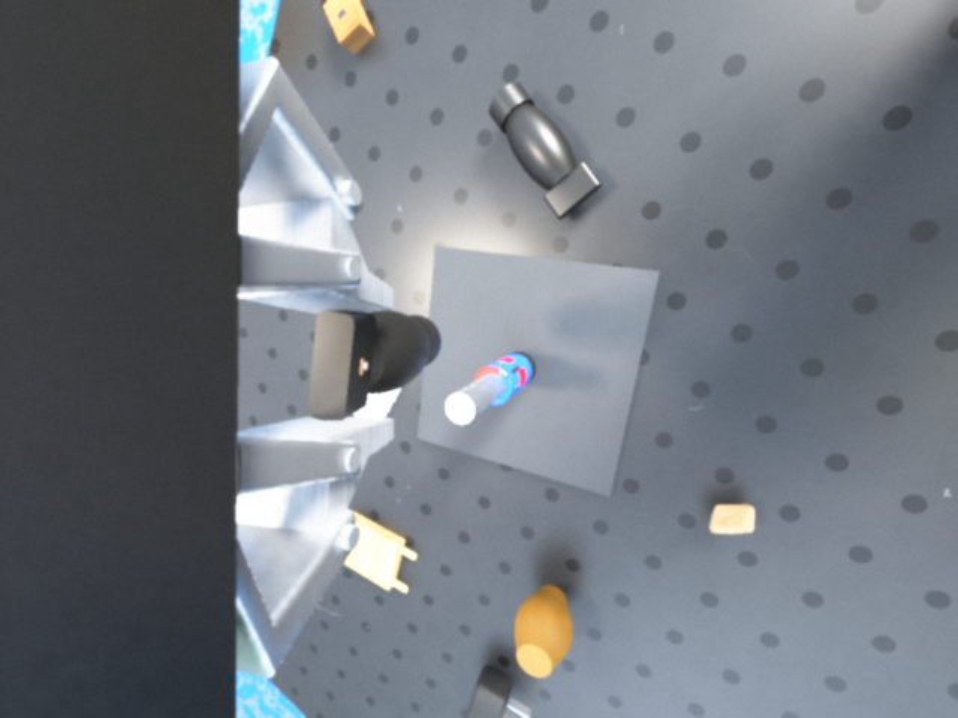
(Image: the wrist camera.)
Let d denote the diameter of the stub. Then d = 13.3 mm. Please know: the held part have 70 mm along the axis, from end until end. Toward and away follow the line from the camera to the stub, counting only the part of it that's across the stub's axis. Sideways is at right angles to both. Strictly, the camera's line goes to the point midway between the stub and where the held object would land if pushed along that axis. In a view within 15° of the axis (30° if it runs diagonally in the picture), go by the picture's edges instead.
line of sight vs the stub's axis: 30°
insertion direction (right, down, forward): [0.37, -0.17, 0.91]
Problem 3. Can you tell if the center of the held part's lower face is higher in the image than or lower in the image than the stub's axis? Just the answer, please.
higher
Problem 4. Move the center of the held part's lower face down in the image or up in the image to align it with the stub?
down
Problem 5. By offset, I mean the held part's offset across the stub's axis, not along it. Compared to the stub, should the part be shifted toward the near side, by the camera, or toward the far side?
Toward the near side, 2 mm.
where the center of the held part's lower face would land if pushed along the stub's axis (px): (423, 339)
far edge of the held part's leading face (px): (393, 352)
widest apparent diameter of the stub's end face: 31 px
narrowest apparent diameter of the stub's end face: 27 px
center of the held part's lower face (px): (415, 341)
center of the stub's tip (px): (459, 408)
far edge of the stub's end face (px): (447, 413)
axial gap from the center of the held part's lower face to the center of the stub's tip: 7 mm
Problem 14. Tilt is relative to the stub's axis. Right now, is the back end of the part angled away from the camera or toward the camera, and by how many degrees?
Toward the camera, 14 degrees
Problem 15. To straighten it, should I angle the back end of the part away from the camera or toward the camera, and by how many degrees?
Away from the camera, 14 degrees
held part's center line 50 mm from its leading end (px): (365, 357)
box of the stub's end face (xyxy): [445, 393, 474, 423]
